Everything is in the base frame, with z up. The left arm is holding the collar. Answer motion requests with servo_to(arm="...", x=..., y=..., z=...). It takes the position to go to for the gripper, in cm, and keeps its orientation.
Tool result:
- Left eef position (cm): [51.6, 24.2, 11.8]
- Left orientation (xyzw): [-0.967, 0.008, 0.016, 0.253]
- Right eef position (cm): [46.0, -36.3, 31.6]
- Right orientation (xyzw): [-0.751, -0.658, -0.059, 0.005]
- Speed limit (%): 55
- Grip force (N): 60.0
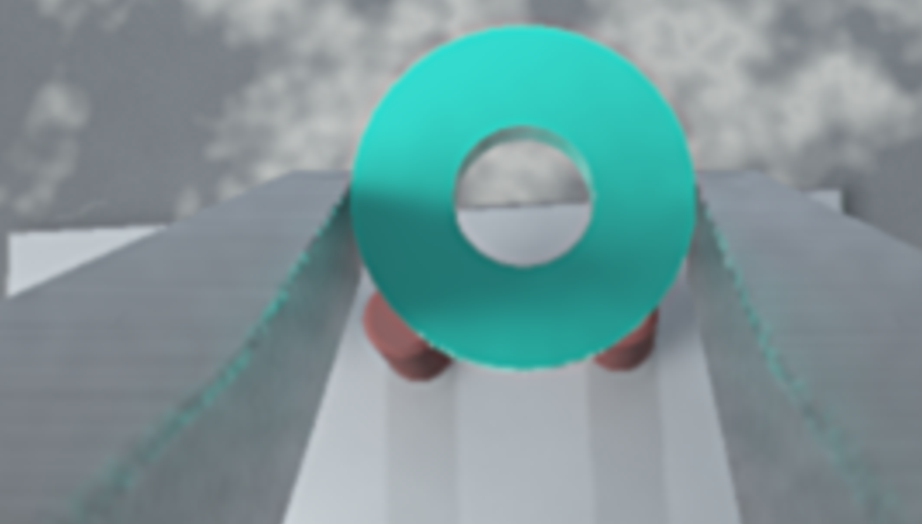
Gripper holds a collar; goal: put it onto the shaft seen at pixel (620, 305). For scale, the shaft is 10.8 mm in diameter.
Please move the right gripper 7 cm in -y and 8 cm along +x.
servo_to(arm="right", x=54.0, y=-43.3, z=31.6)
